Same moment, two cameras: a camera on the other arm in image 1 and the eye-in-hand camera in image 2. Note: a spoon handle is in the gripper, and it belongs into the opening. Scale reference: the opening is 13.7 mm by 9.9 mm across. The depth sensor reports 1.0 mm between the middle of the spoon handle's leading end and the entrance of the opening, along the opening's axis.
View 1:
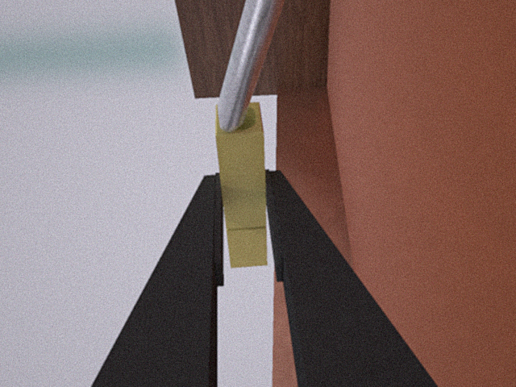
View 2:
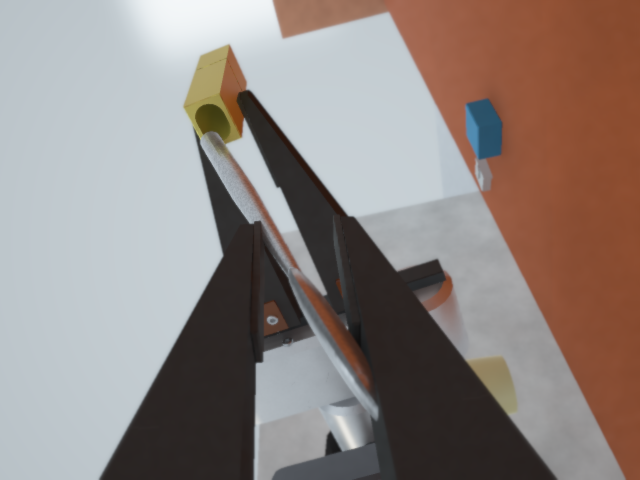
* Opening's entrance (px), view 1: (238, 117)
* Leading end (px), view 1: (226, 124)
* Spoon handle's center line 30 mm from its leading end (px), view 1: (258, 21)
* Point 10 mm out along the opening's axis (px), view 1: (236, 84)
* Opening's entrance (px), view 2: (213, 123)
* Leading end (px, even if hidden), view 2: (210, 141)
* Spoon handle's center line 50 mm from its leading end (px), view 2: (258, 215)
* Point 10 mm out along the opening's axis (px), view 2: (210, 136)
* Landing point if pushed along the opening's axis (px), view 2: (211, 139)
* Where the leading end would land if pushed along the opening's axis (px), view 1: (227, 127)
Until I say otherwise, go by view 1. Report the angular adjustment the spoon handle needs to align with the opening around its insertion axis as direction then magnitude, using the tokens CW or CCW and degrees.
CW 4
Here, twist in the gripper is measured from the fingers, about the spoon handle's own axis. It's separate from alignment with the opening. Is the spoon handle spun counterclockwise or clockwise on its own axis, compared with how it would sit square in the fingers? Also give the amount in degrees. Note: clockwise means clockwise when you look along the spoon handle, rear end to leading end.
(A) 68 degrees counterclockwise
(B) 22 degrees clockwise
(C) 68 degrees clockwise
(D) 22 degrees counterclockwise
D
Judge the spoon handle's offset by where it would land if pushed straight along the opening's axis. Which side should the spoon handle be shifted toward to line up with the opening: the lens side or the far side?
the far side
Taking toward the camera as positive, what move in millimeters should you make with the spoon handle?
-5.0 mm
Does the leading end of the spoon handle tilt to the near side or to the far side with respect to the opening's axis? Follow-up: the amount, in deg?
Far side, 7 degrees
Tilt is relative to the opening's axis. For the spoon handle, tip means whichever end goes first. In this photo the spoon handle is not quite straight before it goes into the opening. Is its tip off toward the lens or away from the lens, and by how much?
Away from the lens, 7°
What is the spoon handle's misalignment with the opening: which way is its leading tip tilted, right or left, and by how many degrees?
Left, 18 degrees
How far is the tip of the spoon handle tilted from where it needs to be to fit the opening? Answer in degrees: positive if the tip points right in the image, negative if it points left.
-18°
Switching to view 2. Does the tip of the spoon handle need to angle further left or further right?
Further right
